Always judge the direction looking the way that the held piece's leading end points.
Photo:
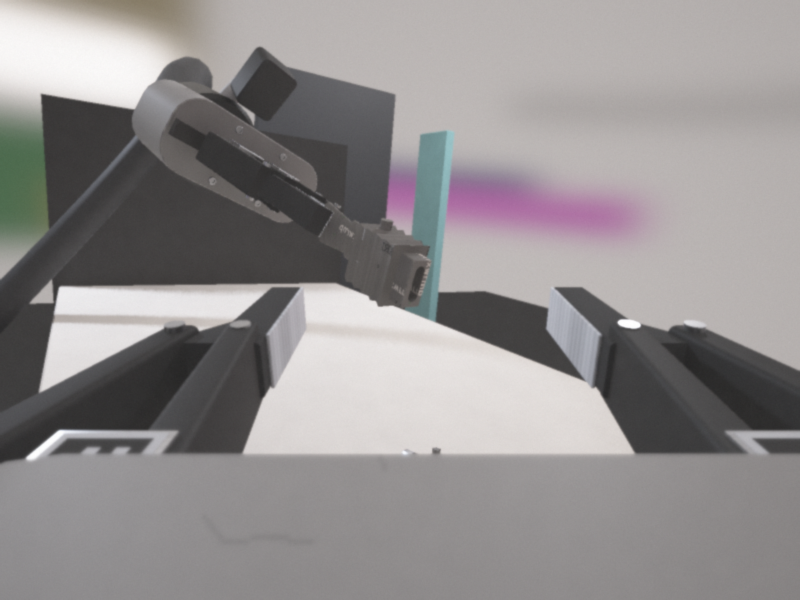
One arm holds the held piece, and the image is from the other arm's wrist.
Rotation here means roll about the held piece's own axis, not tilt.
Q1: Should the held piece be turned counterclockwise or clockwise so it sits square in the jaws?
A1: counterclockwise
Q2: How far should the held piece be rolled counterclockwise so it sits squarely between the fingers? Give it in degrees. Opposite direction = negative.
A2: 21.3
